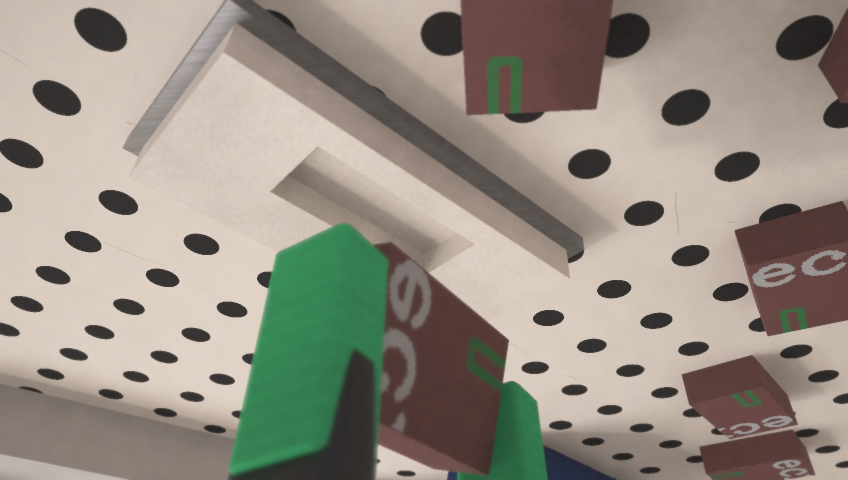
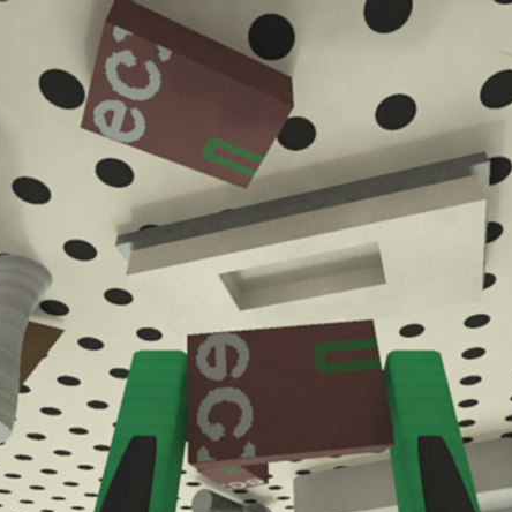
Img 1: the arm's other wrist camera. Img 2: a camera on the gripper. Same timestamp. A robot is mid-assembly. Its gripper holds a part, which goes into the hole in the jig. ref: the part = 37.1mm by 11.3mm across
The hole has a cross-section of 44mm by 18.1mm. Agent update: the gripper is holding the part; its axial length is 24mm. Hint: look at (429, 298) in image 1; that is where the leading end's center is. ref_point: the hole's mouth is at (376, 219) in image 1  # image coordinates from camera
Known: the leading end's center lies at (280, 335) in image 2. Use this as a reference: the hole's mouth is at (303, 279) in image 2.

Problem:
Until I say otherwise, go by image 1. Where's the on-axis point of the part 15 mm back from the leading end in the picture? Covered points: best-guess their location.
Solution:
(411, 384)
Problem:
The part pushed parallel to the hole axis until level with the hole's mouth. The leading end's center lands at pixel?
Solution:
(435, 168)
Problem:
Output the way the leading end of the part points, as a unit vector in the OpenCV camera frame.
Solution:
[0.20, -0.86, 0.48]
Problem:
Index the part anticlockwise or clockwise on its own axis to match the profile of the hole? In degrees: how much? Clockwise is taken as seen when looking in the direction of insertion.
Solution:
15° anticlockwise
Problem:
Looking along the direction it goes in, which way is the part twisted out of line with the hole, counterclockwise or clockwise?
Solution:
It's twisted 15° clockwise out of line.
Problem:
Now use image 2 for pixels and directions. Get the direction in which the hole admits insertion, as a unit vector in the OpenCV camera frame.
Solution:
[-0.03, -0.77, 0.64]
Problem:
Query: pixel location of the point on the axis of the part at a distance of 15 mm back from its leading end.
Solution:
(287, 408)
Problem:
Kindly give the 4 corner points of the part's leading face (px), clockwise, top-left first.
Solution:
(186, 334), (373, 318), (364, 337), (195, 351)
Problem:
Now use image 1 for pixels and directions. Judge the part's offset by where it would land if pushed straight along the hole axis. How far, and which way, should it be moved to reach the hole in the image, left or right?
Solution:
11 mm left
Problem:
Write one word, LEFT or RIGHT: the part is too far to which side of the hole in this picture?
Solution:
RIGHT
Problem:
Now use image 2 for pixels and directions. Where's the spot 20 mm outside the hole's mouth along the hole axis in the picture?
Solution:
(307, 340)
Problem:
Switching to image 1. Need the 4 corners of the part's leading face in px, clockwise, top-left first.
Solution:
(334, 249), (391, 241), (509, 339), (457, 340)
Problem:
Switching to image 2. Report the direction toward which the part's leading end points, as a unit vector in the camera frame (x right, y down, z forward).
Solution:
[-0.09, -0.90, 0.44]
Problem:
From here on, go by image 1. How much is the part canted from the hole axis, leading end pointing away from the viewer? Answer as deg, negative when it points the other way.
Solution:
-11
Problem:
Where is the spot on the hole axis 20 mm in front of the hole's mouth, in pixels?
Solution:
(367, 294)
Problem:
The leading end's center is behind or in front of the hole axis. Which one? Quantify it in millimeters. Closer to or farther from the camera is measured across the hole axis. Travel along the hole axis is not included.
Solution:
17 mm in front
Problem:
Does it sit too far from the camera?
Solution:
No.
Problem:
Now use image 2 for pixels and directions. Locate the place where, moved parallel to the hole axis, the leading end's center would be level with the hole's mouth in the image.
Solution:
(278, 229)
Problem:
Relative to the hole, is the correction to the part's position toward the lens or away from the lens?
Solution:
Away from the lens
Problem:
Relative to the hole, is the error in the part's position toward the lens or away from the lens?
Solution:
Toward the lens
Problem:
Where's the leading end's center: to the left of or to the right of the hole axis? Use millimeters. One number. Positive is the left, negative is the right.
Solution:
6
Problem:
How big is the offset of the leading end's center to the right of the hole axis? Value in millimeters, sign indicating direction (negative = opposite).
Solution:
-6
